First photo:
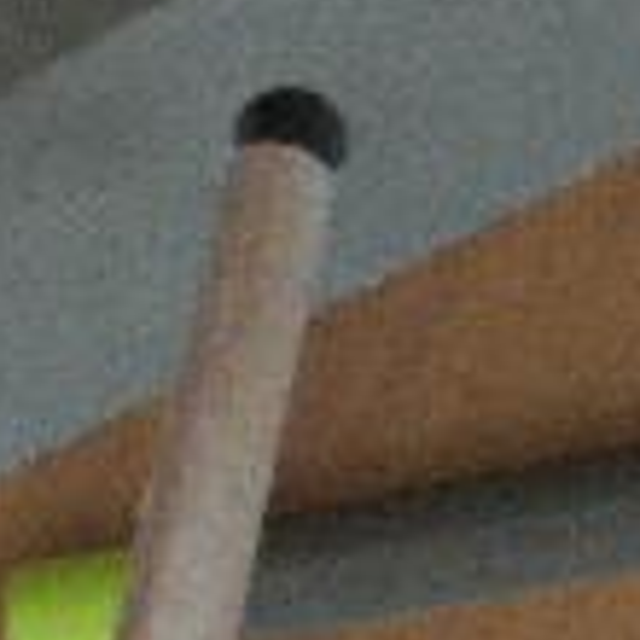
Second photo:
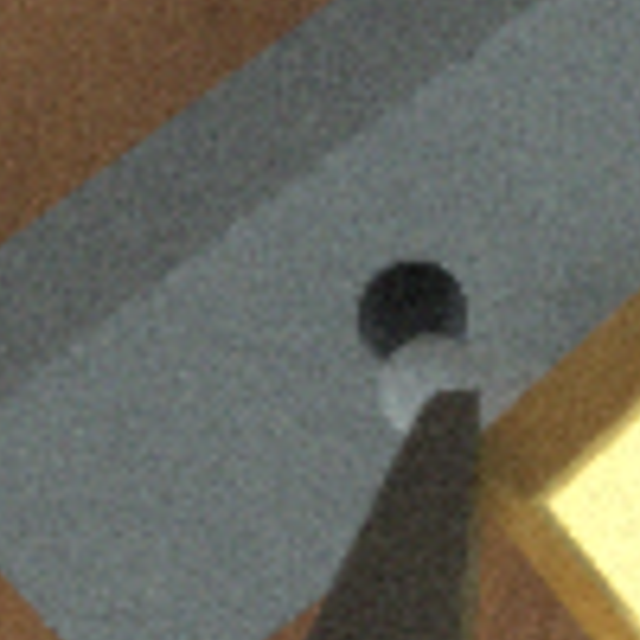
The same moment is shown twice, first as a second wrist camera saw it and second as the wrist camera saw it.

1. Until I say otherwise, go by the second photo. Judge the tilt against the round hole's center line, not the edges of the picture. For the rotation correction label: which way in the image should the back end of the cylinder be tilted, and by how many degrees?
Left, 10.0°

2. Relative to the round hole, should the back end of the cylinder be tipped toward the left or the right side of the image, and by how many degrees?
Toward the left side, 10.0 degrees

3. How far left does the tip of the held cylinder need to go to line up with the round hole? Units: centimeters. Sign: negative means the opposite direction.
+0.1

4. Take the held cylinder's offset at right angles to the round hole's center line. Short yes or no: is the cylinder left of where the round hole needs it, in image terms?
No

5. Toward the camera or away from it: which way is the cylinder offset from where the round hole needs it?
Away

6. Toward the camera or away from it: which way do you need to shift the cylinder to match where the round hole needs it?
Toward

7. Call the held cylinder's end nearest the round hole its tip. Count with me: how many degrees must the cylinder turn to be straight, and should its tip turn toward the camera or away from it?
19.6 degrees, toward the camera.
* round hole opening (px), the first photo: (288, 140)
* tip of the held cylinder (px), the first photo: (279, 173)
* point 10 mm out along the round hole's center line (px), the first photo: (289, 216)
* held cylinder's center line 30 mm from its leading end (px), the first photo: (193, 553)
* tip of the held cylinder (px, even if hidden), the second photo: (428, 387)
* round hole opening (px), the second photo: (413, 314)
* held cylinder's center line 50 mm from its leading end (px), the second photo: (600, 454)
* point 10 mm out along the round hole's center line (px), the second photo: (418, 372)
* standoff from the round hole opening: 0.8 cm
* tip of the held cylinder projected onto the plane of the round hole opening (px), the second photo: (424, 341)
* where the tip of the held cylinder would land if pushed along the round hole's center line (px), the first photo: (279, 113)

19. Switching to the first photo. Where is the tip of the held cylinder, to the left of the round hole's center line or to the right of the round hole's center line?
left
